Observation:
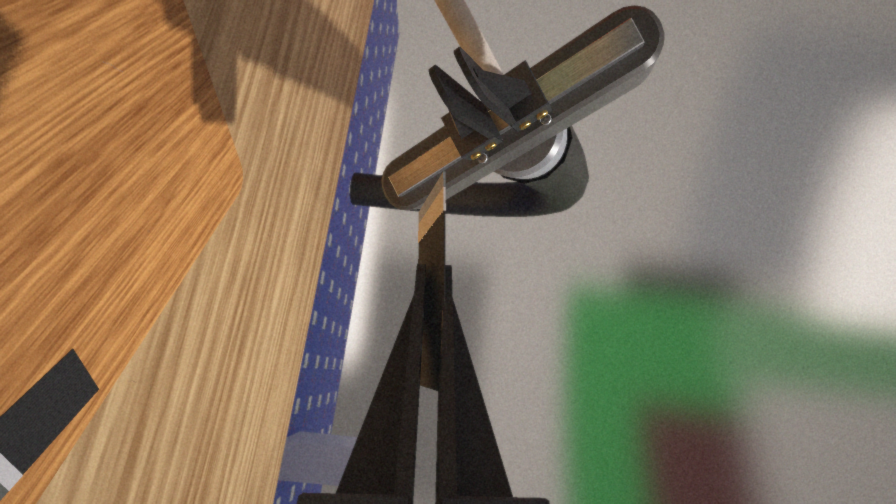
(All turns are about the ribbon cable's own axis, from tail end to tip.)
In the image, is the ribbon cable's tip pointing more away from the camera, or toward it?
Away
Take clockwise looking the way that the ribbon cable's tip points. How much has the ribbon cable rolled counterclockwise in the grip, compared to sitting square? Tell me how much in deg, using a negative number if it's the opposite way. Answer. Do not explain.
-13
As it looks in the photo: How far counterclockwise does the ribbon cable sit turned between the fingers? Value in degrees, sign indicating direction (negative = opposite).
-13
